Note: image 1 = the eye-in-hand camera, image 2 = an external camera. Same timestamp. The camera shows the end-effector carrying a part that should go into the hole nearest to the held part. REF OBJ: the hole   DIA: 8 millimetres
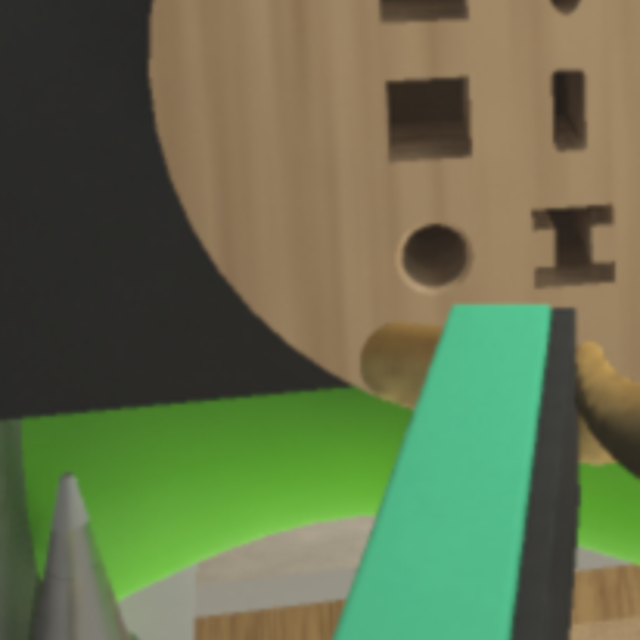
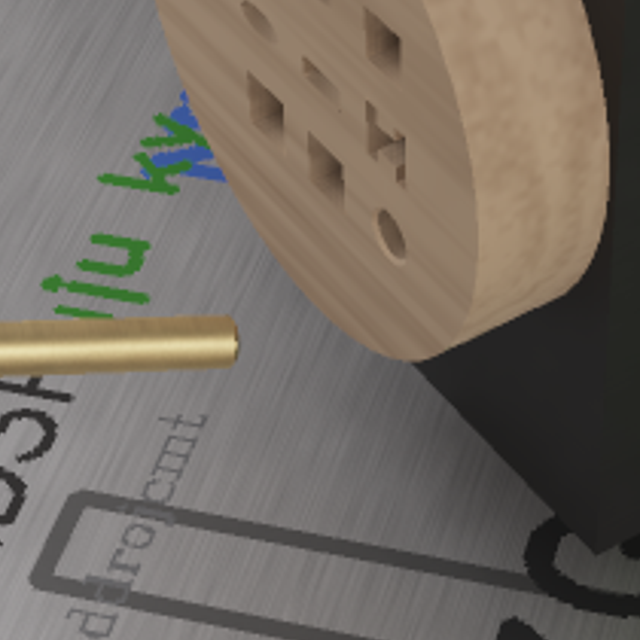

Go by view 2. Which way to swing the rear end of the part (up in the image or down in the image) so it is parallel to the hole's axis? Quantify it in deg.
22° down
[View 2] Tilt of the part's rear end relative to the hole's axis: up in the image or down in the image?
up
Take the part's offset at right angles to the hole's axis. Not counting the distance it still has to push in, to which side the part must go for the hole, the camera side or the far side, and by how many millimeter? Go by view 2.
To the camera side, 2.4 mm.
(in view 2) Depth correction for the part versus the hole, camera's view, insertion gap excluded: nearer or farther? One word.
nearer
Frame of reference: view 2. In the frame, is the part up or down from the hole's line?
It's down from the line in the frame.
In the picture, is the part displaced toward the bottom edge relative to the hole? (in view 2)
Yes
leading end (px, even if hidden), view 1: (396,360)
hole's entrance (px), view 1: (434,257)
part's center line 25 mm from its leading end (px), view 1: (459,374)
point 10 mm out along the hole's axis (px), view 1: (437,284)
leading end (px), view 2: (233,341)
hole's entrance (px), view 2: (388,236)
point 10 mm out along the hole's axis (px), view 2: (331,262)
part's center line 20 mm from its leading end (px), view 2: (97,346)
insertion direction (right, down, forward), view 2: [0.83, -0.43, 0.35]
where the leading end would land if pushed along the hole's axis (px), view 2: (395,266)
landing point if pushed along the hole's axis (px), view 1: (395,273)
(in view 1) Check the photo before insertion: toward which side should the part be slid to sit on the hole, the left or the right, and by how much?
The right, 4.8 mm
